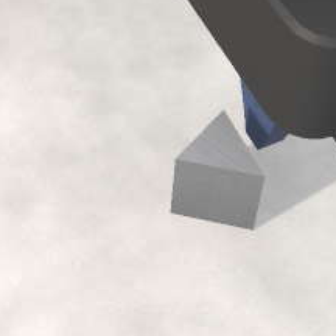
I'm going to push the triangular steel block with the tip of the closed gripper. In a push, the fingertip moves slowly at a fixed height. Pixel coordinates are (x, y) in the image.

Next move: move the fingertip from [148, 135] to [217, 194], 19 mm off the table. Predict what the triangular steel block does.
It slides, and turns counterclockwise by about 55° (seen from above).
